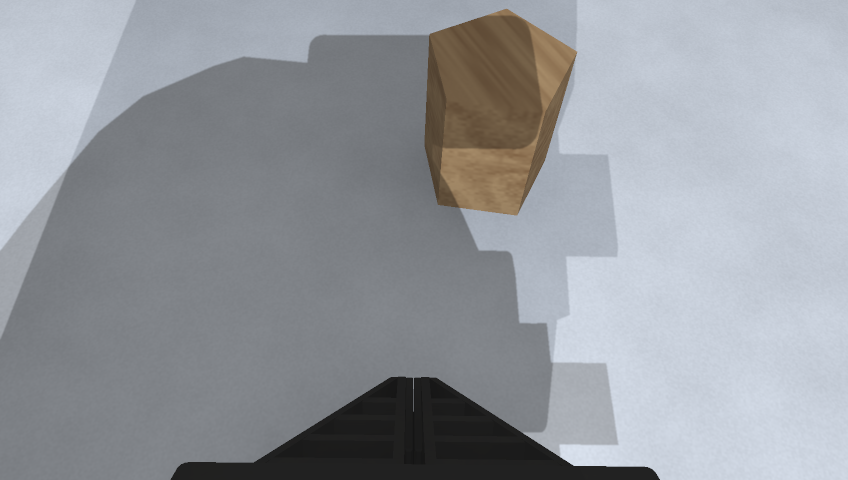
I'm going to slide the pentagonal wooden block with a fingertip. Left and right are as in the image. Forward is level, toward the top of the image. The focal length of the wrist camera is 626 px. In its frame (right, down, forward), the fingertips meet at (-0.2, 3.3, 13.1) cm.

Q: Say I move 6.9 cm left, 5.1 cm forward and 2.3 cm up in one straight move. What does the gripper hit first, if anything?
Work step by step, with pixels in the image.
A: Path of the gripper's tip: (413, 398) to (102, 134)
Height above the table: 1.1 cm to 3.4 cm
Nothing is in the way.
Answer: Nothing
